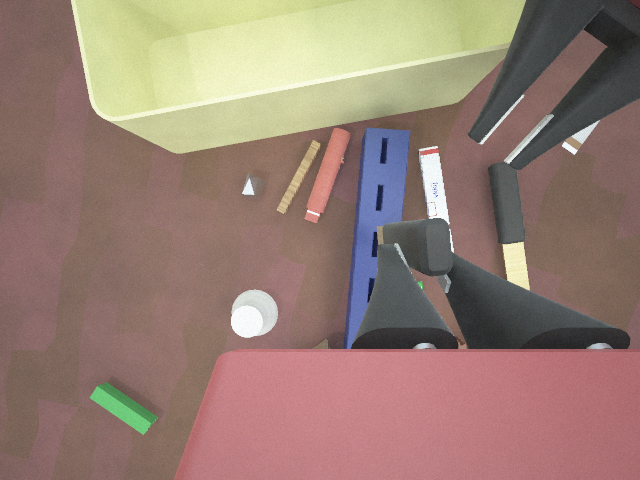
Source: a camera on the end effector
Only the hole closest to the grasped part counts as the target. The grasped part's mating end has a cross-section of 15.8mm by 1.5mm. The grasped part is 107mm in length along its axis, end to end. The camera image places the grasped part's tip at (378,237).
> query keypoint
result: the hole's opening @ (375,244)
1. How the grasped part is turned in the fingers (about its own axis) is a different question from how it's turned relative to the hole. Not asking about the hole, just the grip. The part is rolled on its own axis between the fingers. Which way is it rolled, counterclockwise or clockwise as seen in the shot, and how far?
Counterclockwise, 6°
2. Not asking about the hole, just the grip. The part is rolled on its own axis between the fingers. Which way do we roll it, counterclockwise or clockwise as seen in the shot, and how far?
Clockwise, 6°
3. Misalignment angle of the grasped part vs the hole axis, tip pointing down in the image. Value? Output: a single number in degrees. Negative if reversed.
0
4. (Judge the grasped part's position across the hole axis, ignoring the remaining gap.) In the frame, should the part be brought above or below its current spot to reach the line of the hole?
Below
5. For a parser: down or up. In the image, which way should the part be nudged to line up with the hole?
down
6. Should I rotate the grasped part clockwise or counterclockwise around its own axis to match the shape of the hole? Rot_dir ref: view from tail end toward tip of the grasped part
clockwise
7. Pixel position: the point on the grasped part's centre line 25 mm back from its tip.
(385,238)
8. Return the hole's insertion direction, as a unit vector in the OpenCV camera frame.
[0.03, -0.04, 1.00]
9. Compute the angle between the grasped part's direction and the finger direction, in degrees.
28
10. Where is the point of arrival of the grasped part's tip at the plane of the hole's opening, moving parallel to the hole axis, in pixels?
(376,237)
